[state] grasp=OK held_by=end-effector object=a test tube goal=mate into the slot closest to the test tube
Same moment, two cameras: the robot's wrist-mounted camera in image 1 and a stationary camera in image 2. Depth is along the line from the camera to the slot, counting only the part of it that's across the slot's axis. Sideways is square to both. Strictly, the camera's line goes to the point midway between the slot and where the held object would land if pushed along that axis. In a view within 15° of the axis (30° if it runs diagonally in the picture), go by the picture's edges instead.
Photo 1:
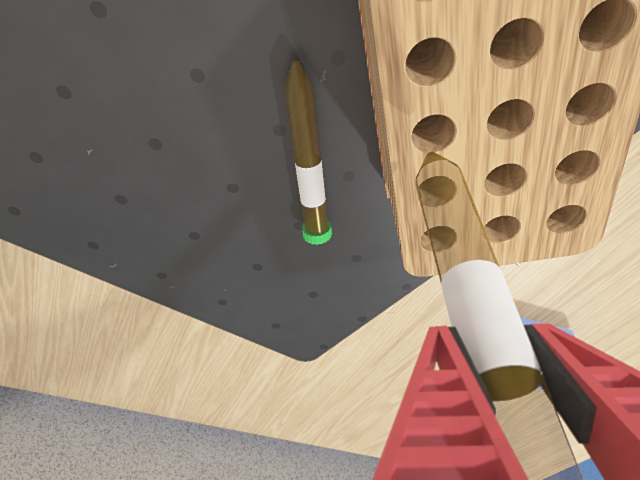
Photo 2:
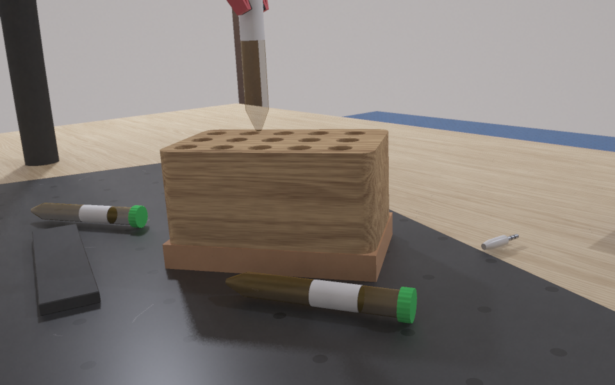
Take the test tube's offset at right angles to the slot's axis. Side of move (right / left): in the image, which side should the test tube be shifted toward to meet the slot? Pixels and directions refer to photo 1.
Right
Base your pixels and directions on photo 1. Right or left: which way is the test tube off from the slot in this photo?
It's off to the left.
